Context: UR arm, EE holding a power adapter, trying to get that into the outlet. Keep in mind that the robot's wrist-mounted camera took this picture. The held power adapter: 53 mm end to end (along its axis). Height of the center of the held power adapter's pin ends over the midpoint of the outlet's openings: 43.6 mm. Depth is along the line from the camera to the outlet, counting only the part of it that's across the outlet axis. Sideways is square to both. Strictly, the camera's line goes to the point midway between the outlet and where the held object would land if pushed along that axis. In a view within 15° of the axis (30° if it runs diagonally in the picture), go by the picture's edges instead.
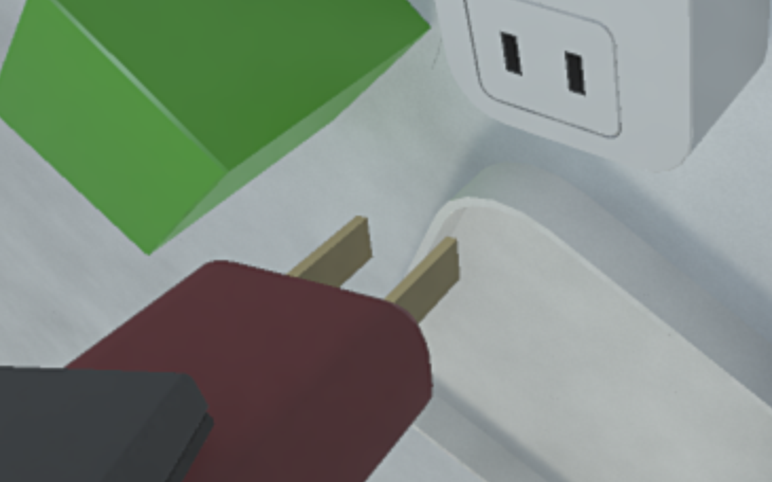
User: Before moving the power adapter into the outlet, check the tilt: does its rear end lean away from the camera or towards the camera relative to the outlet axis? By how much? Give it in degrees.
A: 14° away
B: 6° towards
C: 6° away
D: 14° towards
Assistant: D

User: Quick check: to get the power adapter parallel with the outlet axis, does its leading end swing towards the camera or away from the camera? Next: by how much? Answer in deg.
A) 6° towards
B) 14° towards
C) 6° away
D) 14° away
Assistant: B

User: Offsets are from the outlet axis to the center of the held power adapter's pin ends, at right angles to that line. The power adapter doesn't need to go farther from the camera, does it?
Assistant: Yes, it does.

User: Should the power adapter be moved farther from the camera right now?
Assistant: Yes
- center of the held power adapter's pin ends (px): (410, 245)
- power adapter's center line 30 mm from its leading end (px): (240, 406)
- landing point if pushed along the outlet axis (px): (593, 73)
